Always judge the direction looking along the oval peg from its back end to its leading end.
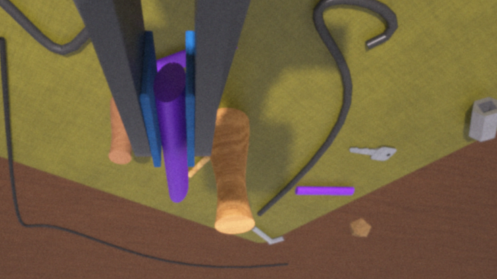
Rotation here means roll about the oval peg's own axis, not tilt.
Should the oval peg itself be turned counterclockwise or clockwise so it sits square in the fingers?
counterclockwise
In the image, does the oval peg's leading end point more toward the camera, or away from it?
away
